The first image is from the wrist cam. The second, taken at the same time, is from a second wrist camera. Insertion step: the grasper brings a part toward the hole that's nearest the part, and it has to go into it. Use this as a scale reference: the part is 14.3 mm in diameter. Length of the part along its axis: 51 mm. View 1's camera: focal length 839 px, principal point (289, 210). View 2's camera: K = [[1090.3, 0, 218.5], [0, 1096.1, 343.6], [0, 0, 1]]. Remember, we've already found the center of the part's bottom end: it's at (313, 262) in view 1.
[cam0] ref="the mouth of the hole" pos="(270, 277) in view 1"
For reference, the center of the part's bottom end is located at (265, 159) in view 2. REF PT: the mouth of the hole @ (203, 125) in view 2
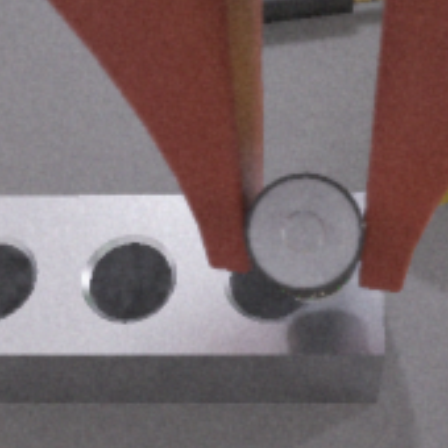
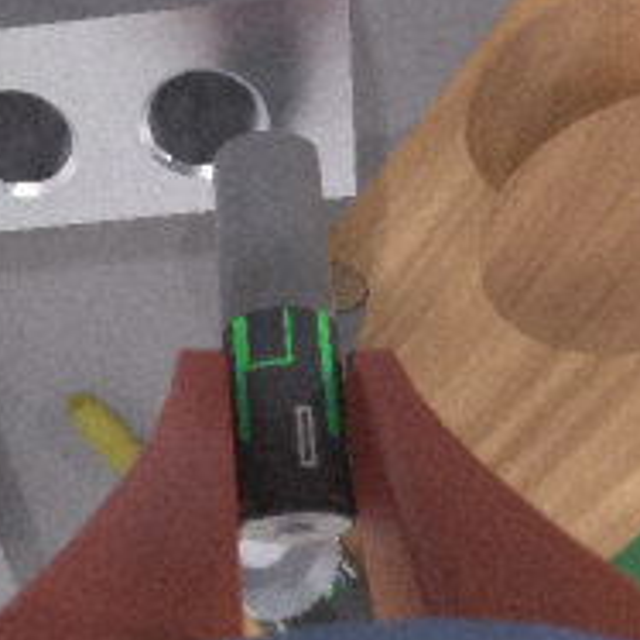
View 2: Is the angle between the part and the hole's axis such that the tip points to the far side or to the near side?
Near side
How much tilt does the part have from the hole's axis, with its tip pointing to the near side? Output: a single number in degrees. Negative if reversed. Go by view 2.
20
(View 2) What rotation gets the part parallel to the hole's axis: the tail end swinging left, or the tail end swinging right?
Left
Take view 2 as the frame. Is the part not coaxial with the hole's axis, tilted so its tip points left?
Yes
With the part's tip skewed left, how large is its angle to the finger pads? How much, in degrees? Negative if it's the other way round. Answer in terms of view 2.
2
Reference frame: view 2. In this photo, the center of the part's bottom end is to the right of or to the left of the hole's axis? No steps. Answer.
Right
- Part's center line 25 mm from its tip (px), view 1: (309, 250)
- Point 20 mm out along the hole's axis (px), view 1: (262, 229)
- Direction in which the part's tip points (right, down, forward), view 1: [0.05, 0.13, 0.99]
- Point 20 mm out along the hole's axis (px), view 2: (203, 216)
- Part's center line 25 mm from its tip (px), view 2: (279, 330)
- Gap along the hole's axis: 8.3 mm
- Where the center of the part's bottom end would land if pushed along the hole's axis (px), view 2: (262, 123)
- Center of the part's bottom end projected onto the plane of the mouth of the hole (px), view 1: (314, 280)
